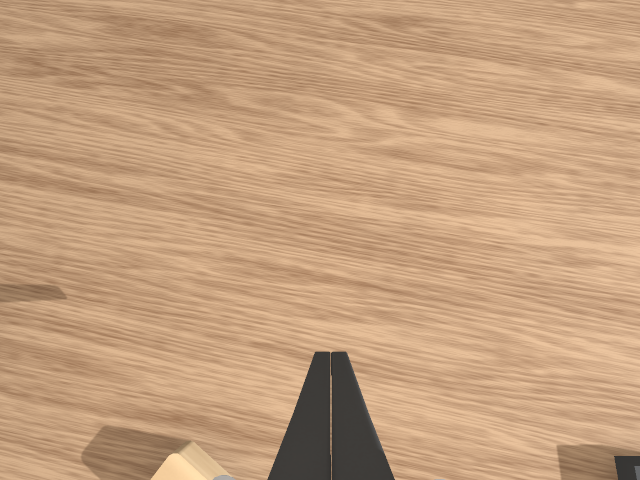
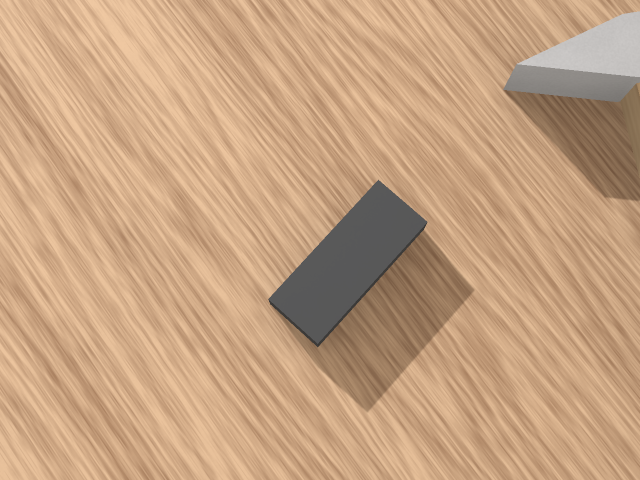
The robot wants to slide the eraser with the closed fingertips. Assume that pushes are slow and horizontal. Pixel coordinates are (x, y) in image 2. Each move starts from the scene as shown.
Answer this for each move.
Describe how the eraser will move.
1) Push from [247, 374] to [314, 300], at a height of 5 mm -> It slides along with almost no turn.
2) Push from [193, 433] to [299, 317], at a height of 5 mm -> It slides along with almost no turn.
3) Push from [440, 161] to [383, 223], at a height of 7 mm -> It slides along with almost no turn.
